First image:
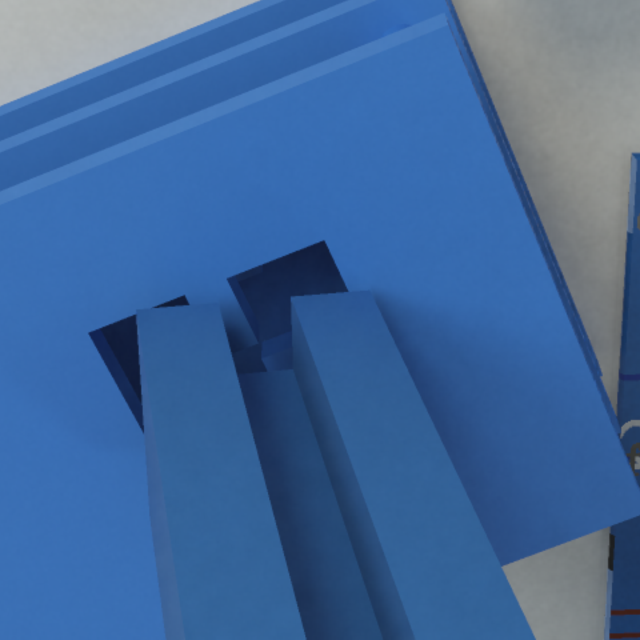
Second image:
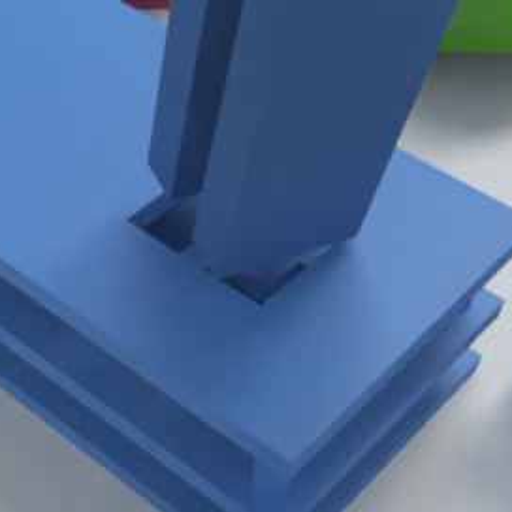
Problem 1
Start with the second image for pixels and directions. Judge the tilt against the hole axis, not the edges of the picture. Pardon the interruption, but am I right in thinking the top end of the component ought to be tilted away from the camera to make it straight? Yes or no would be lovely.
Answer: Yes
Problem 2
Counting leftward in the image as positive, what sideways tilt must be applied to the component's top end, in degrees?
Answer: 7°
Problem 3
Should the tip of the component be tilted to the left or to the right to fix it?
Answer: The tip should be tilted to the right.
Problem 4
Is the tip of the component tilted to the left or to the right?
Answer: The tip is tilted to the left.
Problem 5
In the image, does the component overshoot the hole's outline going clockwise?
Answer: Yes.
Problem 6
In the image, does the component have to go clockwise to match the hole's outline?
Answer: No.
